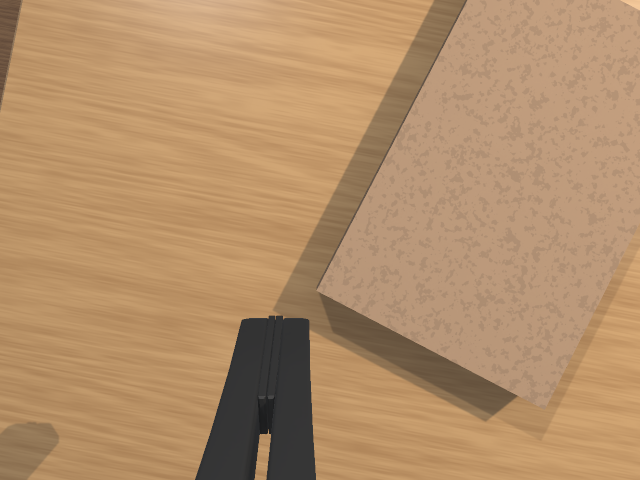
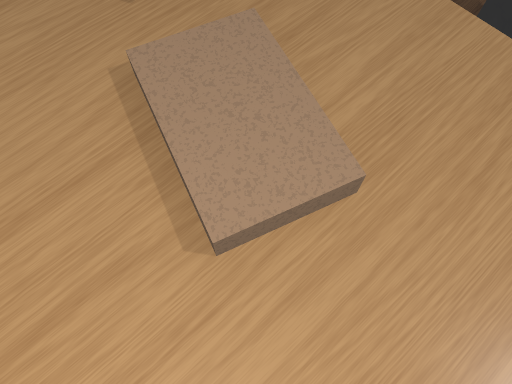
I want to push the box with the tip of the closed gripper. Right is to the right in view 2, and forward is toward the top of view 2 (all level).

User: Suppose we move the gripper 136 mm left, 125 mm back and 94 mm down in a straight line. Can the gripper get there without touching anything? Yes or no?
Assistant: Yes
